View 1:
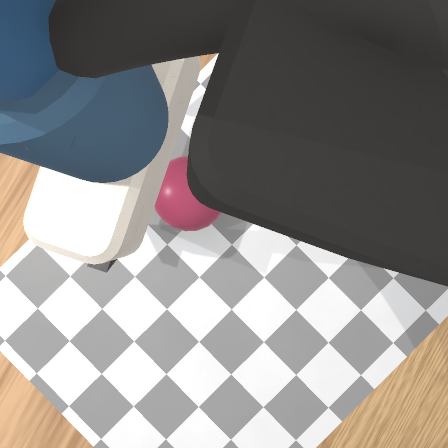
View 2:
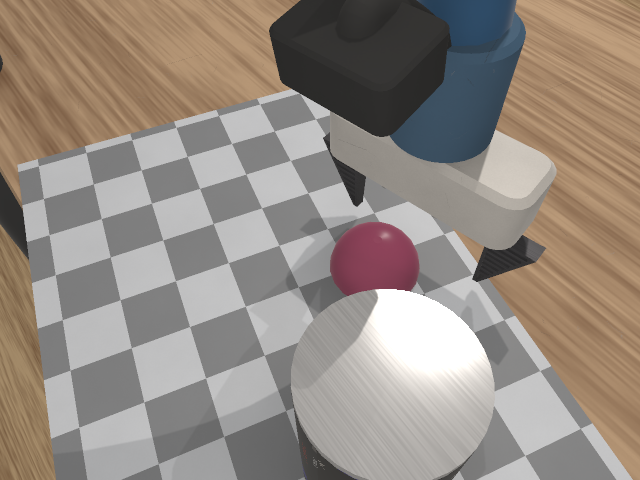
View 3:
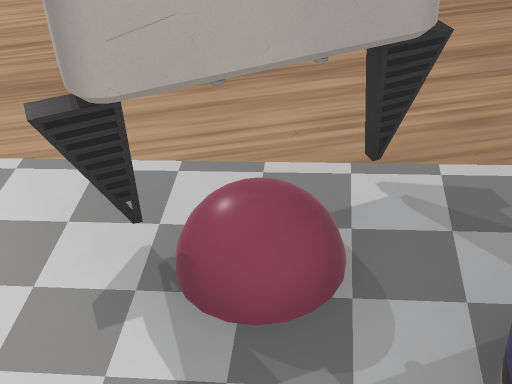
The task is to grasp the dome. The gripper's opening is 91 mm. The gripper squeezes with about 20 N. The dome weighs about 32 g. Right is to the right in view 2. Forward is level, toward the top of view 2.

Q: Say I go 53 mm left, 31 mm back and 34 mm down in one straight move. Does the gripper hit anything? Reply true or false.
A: true
